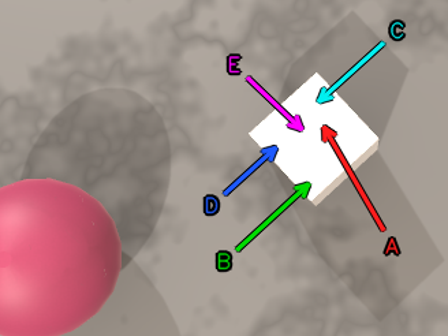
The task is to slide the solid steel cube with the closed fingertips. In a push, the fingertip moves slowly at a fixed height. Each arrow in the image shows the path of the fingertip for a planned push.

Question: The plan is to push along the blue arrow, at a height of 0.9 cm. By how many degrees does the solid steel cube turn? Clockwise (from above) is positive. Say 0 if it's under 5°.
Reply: 15
